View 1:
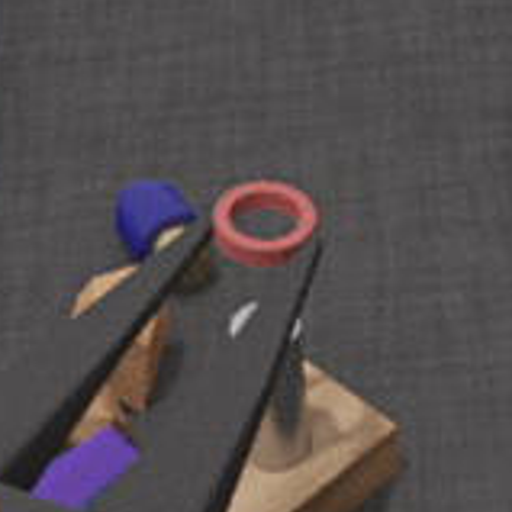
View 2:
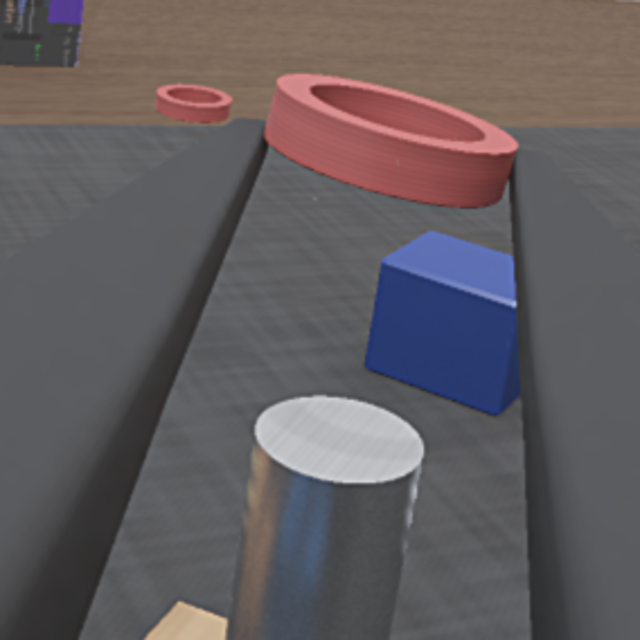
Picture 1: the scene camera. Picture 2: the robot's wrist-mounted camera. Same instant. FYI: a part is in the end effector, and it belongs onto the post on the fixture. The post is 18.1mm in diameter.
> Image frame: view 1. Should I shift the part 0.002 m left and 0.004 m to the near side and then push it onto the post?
No. Tilt the part's top 8° left, pivoting on its lower end. Then make that move, and push it straight on.
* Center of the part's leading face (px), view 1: (263, 233)
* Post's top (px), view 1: (265, 325)
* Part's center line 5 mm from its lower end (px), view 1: (264, 218)
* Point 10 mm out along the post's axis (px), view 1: (262, 298)
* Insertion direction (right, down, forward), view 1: [0.01, 0.84, 0.55]
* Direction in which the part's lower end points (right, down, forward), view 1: [-0.12, 0.85, 0.52]
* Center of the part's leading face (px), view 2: (383, 165)
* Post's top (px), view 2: (339, 437)
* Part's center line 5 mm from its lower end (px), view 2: (395, 120)
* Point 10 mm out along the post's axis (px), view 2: (354, 352)
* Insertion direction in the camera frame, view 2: [-0.16, 0.95, 0.26]
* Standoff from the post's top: 0.030 m
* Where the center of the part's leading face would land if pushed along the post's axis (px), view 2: (341, 418)
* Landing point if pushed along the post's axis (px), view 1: (272, 314)

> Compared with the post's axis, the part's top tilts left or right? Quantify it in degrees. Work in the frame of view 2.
6° right

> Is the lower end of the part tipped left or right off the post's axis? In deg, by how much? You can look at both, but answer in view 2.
6° left
